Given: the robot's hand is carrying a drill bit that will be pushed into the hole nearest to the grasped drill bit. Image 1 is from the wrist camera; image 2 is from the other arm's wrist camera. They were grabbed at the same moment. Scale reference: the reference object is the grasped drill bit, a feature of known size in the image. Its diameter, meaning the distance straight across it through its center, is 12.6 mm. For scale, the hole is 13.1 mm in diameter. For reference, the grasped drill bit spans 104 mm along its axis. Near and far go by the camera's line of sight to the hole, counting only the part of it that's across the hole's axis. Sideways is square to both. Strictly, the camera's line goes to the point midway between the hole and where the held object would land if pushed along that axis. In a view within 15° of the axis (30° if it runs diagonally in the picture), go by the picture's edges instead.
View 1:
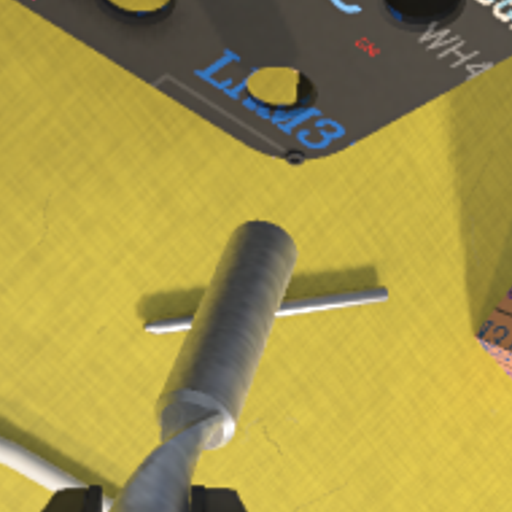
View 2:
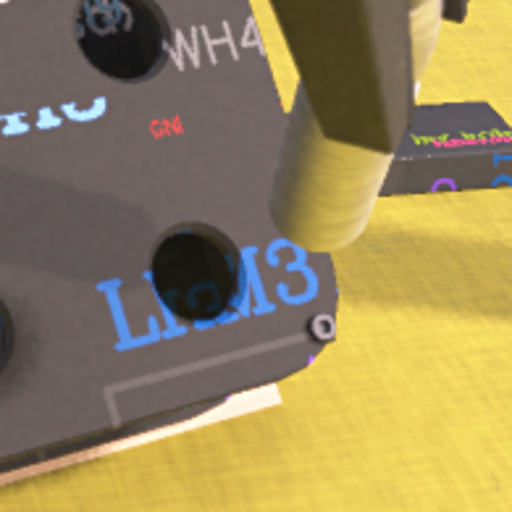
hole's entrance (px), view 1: (278, 93)
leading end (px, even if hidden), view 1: (264, 245)
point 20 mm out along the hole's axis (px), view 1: (270, 178)
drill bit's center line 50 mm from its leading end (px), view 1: (185, 440)
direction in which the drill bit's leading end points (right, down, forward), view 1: [0.28, -0.64, 0.71]
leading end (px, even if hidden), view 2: (318, 207)
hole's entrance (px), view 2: (197, 274)
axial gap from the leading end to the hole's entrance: 34.6 mm
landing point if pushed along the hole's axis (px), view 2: (198, 273)
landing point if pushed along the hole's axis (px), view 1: (279, 93)
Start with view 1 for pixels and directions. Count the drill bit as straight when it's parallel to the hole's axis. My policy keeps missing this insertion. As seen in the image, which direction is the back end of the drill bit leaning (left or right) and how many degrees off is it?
Left, 10 degrees
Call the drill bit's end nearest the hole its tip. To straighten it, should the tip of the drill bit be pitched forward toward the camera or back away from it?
The tip should be pitched forward toward the camera.
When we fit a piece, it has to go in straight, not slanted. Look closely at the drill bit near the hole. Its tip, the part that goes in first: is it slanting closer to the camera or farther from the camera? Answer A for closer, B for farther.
B
